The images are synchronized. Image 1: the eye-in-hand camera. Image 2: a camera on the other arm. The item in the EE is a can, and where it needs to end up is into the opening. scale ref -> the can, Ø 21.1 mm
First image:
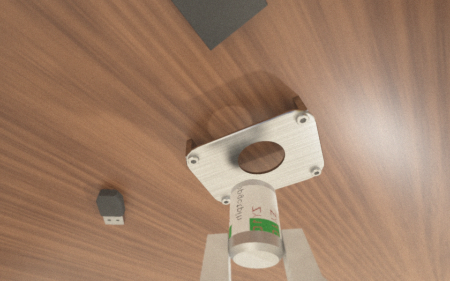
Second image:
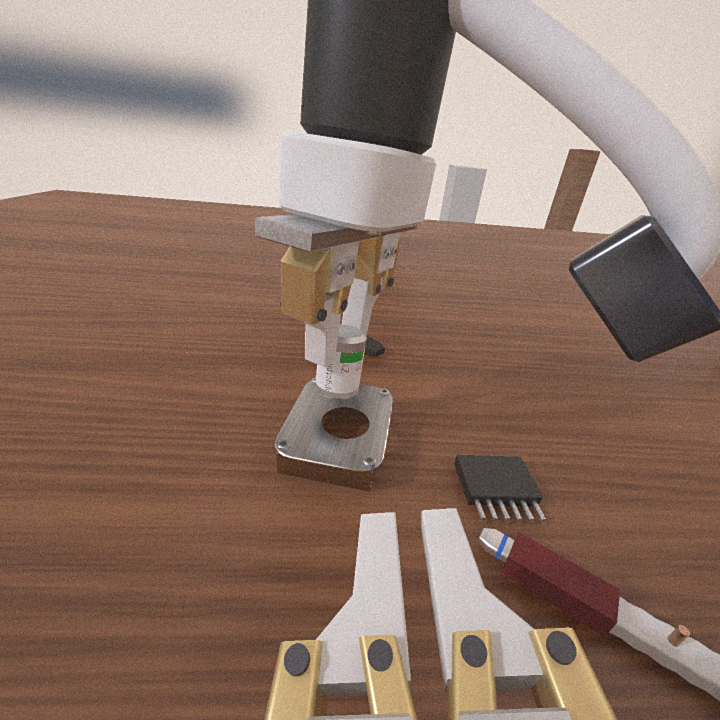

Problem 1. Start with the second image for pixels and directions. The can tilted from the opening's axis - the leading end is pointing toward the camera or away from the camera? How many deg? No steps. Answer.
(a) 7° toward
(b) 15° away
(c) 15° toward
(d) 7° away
a
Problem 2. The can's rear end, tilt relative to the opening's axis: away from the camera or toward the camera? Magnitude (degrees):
7° away
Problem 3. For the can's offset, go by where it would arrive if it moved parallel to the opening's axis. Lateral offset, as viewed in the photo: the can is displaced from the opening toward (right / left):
Left
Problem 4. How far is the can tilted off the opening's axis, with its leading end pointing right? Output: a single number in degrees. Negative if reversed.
-3
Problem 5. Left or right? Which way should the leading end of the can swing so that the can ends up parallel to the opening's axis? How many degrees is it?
3° right
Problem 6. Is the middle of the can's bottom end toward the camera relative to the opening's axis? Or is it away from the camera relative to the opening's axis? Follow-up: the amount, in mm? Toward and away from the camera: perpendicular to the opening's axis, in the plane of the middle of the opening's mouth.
10.2 mm away
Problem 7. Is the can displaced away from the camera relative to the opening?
Yes
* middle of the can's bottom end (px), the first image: x=252, y=190
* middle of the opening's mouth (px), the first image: x=261, y=158
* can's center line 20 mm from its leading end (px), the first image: x=254, y=230
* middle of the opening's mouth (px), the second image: x=345, y=422
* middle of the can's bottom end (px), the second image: x=336, y=391
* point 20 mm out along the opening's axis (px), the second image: x=348, y=388
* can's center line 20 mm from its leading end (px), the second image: x=341, y=353
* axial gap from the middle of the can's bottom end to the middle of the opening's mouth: 10.6 mm
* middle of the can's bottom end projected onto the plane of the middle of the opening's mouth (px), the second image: x=335, y=408
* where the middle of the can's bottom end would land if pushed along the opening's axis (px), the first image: x=249, y=173
